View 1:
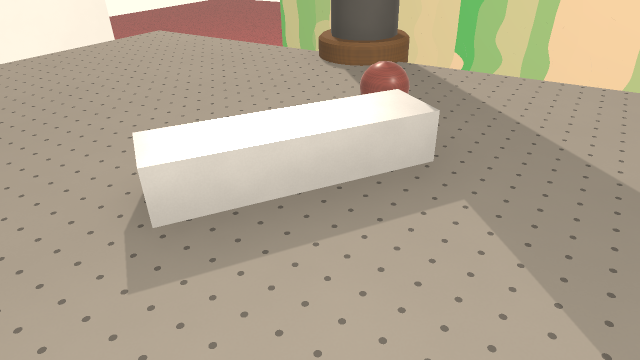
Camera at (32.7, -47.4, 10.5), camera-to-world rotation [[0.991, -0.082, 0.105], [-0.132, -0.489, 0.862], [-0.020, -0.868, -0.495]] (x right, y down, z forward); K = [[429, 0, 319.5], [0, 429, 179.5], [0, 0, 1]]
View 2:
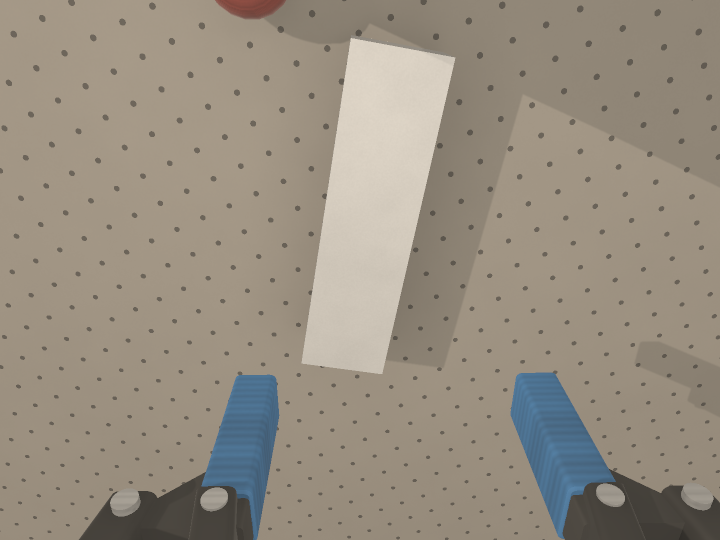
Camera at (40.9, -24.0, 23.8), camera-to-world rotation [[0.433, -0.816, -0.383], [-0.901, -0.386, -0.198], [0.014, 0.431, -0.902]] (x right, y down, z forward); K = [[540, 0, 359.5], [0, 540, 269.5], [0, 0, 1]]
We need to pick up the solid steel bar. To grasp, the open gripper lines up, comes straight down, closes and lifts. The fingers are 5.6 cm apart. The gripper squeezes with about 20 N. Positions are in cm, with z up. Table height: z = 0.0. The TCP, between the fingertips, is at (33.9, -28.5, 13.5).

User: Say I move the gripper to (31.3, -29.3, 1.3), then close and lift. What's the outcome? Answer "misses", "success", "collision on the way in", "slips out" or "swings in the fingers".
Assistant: swings in the fingers
